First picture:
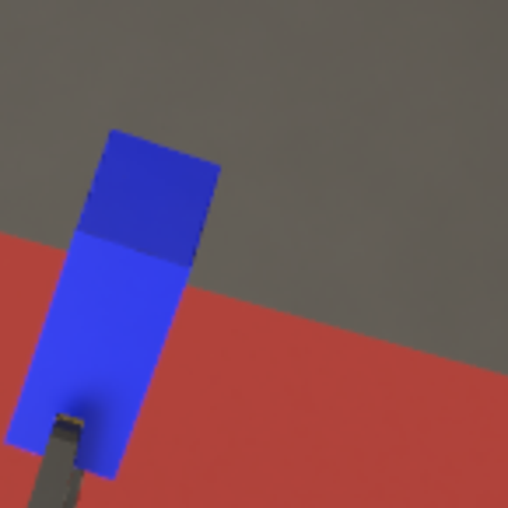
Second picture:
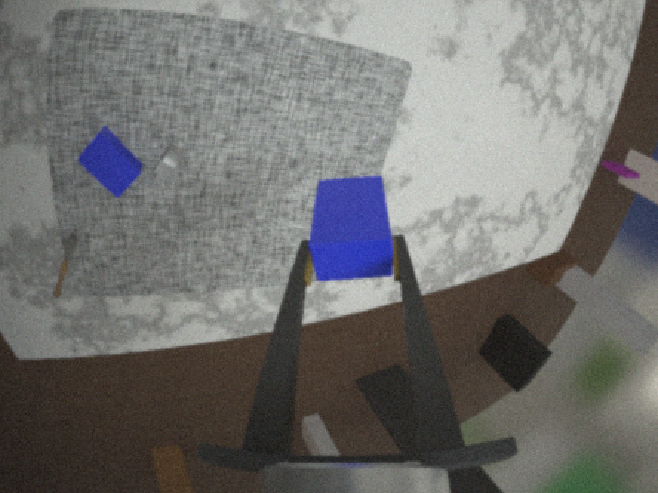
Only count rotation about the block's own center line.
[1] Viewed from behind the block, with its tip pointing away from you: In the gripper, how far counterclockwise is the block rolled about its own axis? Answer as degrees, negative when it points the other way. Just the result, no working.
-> 0
